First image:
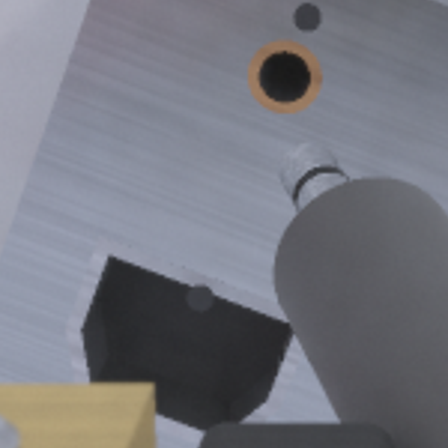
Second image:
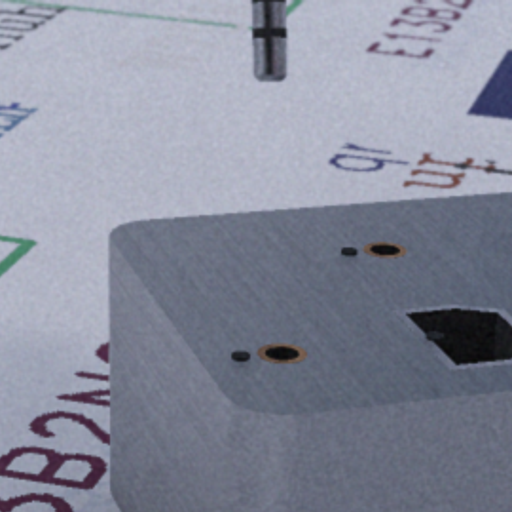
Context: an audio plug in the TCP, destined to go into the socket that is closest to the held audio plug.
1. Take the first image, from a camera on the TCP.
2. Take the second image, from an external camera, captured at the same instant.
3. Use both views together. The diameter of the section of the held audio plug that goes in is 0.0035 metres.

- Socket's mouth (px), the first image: (284, 77)
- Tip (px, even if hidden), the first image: (305, 166)
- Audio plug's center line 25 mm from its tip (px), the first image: (423, 358)
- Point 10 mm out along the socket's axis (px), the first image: (273, 104)
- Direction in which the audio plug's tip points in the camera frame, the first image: [-0.29, -0.45, 0.85]
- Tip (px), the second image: (270, 81)
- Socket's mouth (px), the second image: (282, 353)
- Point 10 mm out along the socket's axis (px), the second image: (285, 266)
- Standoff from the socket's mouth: 29 mm
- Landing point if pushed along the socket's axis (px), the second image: (261, 343)
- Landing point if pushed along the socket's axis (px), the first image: (332, 76)

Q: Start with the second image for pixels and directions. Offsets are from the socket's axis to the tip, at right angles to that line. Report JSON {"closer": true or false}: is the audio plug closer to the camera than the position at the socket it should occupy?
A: {"closer": false}

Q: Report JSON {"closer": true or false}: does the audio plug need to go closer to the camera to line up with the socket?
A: {"closer": true}

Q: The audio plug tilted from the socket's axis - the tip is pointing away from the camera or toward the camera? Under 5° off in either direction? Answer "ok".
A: Toward

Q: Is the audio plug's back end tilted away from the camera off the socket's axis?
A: Yes

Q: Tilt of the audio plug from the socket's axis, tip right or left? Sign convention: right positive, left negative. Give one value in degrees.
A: 4

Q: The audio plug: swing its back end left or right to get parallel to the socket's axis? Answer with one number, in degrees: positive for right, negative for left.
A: 4
